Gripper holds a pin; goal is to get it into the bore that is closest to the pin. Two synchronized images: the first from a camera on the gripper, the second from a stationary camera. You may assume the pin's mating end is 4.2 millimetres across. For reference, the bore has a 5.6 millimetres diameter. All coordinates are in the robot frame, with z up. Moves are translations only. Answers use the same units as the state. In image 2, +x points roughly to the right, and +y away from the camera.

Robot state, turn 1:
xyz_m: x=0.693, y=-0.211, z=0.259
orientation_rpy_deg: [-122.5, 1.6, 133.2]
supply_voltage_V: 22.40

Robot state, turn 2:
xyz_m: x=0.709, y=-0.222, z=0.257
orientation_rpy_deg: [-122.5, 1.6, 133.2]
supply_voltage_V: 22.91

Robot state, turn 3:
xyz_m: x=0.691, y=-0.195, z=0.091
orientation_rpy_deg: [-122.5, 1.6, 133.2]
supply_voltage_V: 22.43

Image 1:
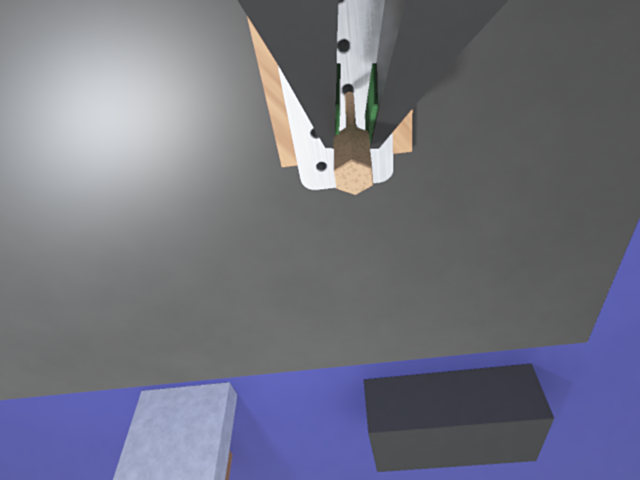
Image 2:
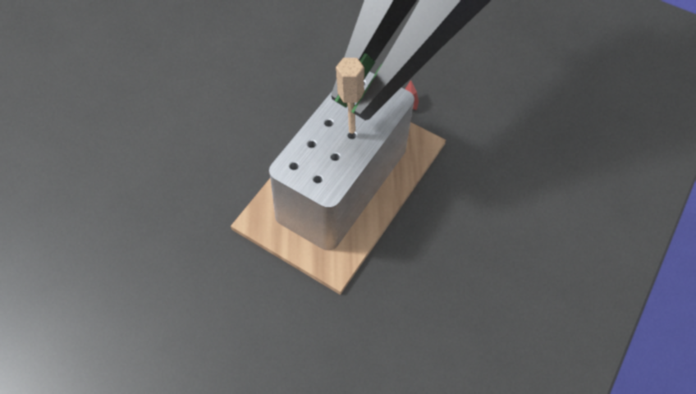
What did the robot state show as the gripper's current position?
x=0.691, y=-0.195, z=0.091
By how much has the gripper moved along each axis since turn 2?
x=-0.018, y=0.027, z=-0.166
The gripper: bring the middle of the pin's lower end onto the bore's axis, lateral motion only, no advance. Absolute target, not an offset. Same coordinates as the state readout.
x=0.691, y=-0.195, z=0.091
